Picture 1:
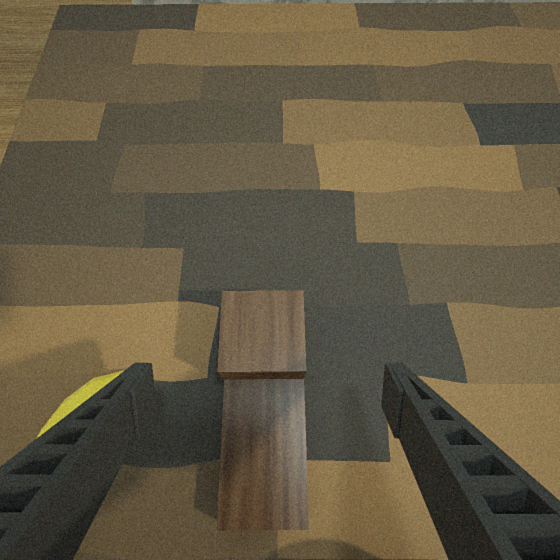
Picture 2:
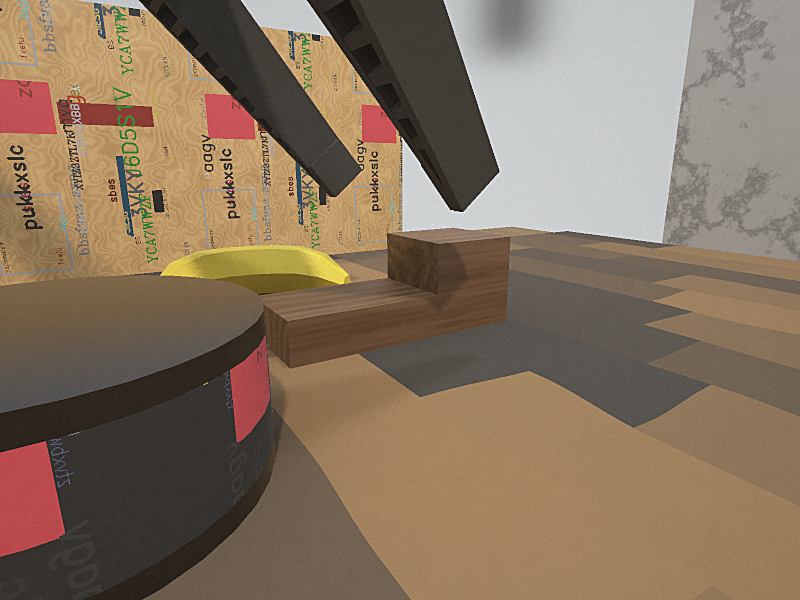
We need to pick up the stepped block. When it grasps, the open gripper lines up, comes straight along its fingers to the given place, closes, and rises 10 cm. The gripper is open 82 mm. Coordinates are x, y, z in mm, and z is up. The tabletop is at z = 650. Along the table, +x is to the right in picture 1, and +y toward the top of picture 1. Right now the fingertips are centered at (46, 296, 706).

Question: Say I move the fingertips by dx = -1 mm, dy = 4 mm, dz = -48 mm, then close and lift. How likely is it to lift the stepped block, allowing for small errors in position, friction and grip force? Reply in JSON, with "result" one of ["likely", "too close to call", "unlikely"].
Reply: {"result": "likely"}
